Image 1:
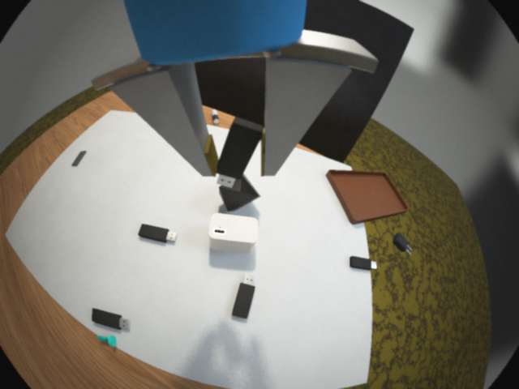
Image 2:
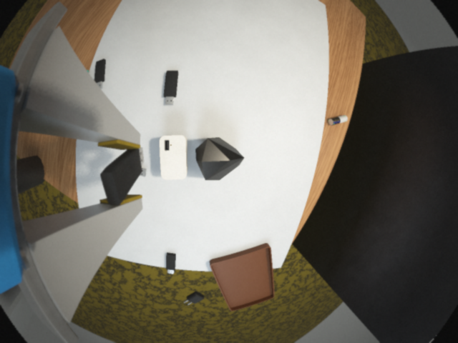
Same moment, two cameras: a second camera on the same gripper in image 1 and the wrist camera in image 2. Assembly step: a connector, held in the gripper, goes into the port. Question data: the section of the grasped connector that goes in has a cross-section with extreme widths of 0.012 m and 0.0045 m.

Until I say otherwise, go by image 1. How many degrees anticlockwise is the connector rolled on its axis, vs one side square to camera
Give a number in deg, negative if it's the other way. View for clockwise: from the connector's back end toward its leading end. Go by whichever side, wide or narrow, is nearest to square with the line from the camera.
9
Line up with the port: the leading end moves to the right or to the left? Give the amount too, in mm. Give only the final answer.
1 mm left
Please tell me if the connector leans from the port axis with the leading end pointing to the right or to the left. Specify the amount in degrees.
11° left
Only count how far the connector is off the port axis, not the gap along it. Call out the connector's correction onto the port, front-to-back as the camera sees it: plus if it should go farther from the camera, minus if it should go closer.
+5 mm
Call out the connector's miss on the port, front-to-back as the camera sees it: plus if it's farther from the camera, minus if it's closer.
-5 mm
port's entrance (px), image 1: (219, 231)
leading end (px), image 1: (224, 183)
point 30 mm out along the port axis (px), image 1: (220, 218)
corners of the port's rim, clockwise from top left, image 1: (214, 228), (225, 230), (224, 234), (213, 232)
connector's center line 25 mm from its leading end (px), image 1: (233, 160)
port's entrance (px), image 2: (166, 145)
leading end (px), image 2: (140, 154)
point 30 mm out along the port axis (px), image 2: (162, 146)
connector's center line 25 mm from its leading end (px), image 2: (129, 167)
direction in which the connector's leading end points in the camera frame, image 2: [-0.20, -0.39, 0.90]
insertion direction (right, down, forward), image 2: [-0.20, -0.21, 0.96]
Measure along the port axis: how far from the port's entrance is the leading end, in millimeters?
Can't tell exactly from this far: probably 75 to 97 mm. A closer look would help.
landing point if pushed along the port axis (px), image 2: (163, 146)
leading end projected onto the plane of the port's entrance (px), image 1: (220, 235)
